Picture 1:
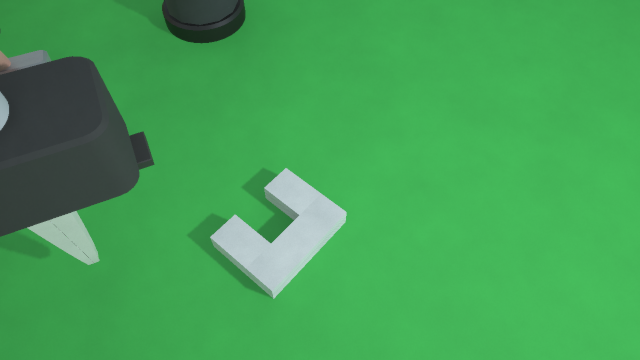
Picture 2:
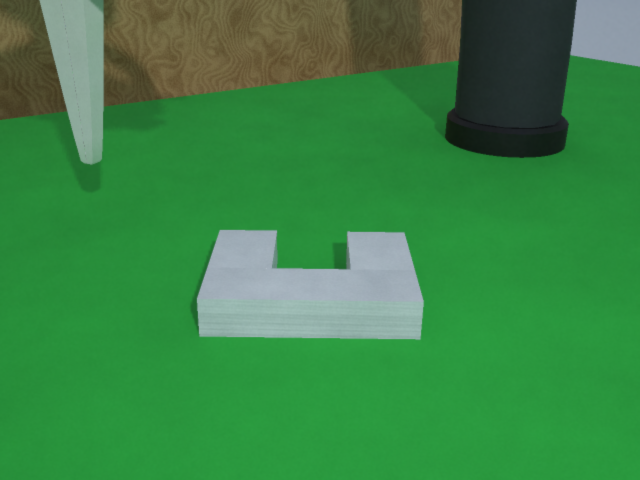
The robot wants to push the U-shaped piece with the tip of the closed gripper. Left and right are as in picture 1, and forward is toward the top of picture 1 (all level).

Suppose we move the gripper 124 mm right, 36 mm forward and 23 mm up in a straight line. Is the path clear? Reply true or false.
true
